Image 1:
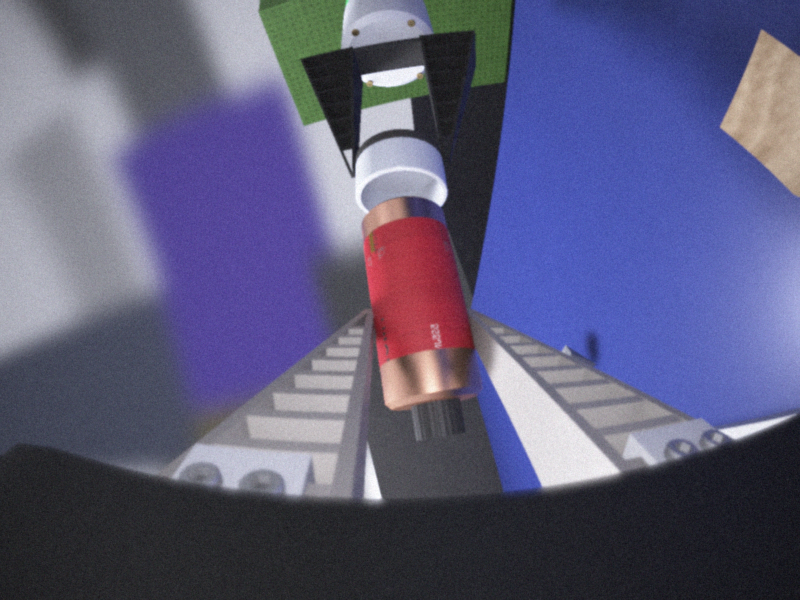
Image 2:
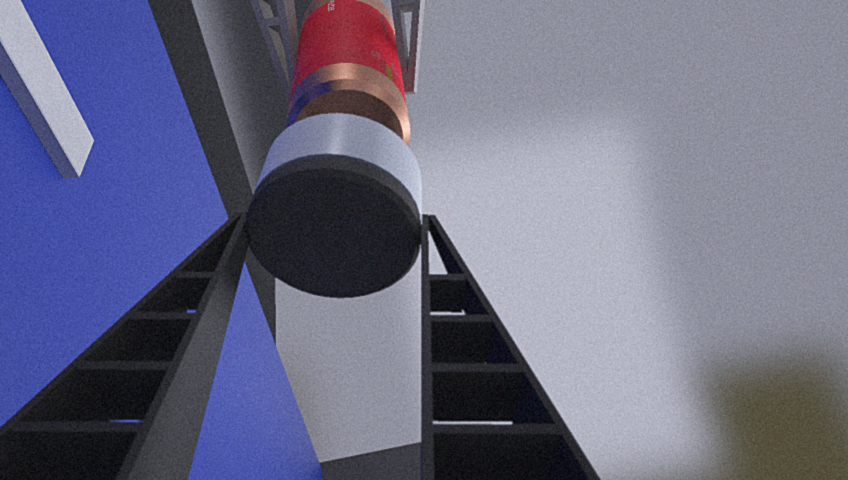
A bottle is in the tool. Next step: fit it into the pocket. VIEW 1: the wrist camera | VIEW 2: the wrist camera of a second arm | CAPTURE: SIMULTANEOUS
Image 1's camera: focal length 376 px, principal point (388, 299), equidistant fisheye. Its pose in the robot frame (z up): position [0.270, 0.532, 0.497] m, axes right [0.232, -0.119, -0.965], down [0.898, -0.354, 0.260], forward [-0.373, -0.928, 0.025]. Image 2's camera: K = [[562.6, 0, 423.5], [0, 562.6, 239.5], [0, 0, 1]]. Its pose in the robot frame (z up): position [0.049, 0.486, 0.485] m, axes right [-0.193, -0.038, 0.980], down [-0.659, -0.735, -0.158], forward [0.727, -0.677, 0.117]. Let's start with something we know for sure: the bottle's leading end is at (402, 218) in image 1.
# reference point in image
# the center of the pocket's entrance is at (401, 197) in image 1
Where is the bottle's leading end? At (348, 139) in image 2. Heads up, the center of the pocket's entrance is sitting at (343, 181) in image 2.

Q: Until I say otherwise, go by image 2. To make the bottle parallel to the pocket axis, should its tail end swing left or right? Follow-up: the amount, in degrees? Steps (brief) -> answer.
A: Leading end at (348, 139)
50 mm back along its center line: (348, 61)
If it were straight, that would be at (362, 59)
The difference has a component of 13.7 px left
At about 2.98 px/mm, that's 13.7 / 2.98 = 4.6 mm
Its tail end leans asin(4.6 / 50) = 5° that way, so its leading end points right
Answer: 5° right

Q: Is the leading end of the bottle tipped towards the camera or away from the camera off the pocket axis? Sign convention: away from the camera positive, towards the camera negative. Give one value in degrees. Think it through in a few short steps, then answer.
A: Leading end at (348, 139)
50 mm back along its center line: (348, 61)
If it were straight, that would be at (362, 59)
The difference has a component of 4.2 px away from the camera
At about 2.76 px/mm, that's 4.2 / 2.76 = 1.5 mm
Its tail end leans asin(1.5 / 50) = 2° that way, so its leading end points towards the camera
Answer: -2

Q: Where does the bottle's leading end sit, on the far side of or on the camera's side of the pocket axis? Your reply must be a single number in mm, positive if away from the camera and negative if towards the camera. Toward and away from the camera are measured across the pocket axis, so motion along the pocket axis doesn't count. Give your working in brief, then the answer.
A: Image 2: leading end at (348, 139), pocket at (343, 181)
Image 1: leading end at (402, 218), pocket at (401, 197)
Let g be the gap along the axis, d the offset away from image 2's camera, and s the offset to the right in image 2
s ≈ -0.5 mm
In image 2 it looks 11.4 mm out along the axis: 0.61 g - 0.8 d = 11.4
In image 1 it looks 8.8 mm out along the axis: 0.8 g + 0.57 d + 0.18 s = 8.8
Solving: g = 13.8 mm, d = -3.7 mm
Answer: -3.7
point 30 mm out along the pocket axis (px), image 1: (406, 256)
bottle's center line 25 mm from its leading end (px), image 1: (412, 271)
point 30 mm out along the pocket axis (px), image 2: (353, 121)
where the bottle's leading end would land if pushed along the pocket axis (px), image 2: (343, 169)
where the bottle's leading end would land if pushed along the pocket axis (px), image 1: (400, 192)
